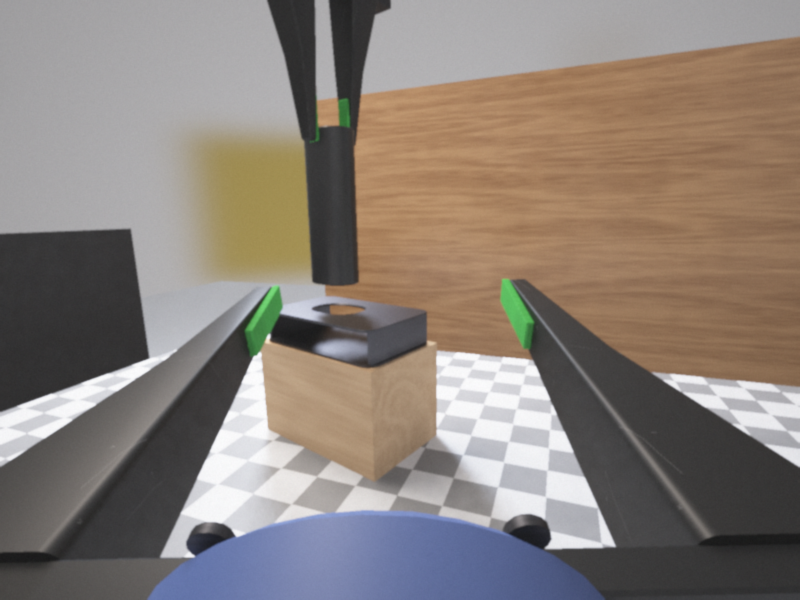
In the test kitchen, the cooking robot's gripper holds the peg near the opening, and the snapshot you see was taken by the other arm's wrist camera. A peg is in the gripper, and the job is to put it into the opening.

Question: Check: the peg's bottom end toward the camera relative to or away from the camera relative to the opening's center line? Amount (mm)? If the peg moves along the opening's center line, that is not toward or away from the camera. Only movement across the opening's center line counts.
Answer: Unclear from this view: probably between 8 mm toward and 7 mm away. A closer look or another angle would help.
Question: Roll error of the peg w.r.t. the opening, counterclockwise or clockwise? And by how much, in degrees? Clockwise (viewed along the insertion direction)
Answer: 0 degrees
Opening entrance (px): (338, 308)
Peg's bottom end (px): (335, 282)
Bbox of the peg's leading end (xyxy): [313, 279, 357, 285]
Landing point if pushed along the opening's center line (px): (336, 308)
